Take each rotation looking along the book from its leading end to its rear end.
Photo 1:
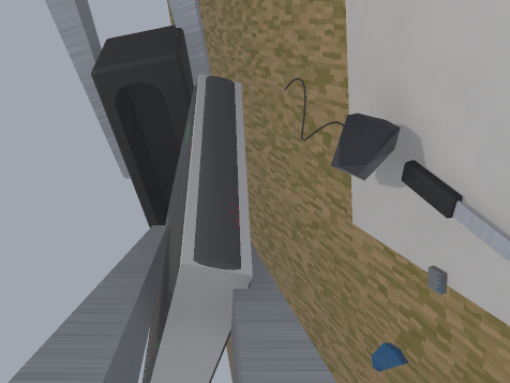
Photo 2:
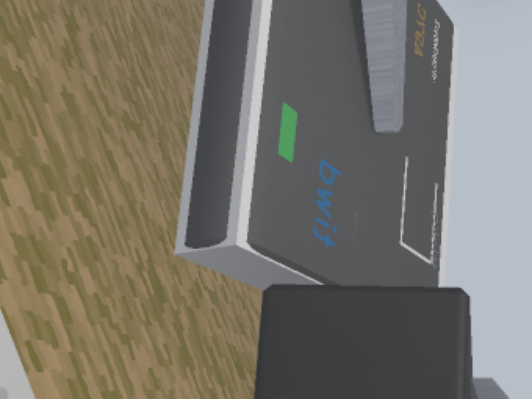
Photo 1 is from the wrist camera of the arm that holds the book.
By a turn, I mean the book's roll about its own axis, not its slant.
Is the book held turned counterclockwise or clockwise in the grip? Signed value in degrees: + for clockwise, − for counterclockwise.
-12
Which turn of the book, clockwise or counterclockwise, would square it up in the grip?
clockwise
